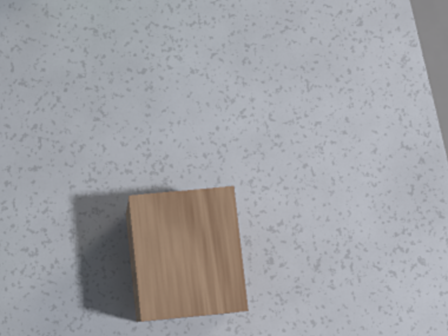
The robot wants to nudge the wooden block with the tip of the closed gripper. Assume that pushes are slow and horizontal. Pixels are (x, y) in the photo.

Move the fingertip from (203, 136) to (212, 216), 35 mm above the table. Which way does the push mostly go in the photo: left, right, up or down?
down

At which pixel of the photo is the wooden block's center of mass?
(182, 258)

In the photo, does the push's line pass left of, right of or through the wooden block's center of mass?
Right of it

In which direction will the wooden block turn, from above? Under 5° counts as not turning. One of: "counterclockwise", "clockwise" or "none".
clockwise
